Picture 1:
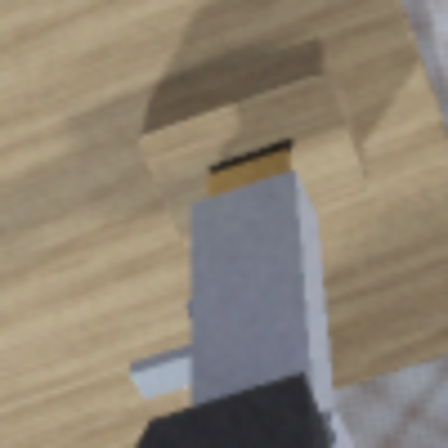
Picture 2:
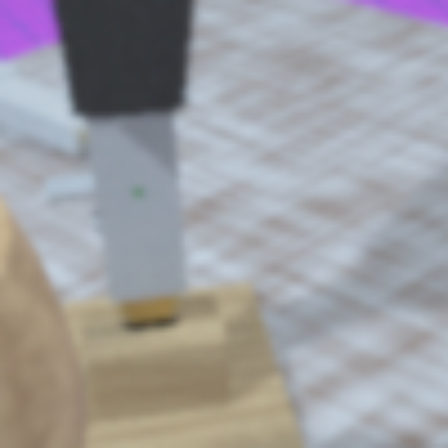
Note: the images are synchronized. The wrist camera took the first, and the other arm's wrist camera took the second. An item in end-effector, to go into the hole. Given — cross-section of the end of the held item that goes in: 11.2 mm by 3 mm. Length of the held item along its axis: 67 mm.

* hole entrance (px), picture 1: [253, 164]
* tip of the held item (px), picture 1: [251, 170]
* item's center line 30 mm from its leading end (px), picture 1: [259, 330]
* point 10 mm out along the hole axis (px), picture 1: [251, 196]
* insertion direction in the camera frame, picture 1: [0.02, -0.56, 0.83]
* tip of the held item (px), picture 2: [150, 314]
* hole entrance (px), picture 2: [151, 324]
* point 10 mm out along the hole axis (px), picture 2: [148, 277]
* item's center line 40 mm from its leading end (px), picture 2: [131, 142]
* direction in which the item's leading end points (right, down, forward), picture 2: [0.08, 0.72, 0.69]
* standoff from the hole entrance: 2.1 mm
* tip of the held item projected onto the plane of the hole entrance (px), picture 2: [150, 324]
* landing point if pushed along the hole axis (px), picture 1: [252, 163]
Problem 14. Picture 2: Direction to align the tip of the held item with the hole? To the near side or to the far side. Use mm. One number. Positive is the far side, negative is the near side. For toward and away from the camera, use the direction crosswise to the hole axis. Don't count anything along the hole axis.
-0.1
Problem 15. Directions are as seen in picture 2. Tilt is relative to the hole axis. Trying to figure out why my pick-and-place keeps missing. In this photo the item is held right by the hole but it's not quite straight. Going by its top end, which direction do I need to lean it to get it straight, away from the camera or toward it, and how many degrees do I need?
Away from the camera, 14°
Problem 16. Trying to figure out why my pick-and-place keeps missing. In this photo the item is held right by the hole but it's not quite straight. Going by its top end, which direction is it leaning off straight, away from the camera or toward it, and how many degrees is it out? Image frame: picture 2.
Toward the camera, 14°
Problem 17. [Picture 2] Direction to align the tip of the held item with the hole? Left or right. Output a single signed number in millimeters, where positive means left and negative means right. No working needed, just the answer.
-0.2
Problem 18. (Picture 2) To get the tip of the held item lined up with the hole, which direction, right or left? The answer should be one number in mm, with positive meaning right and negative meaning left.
0.2
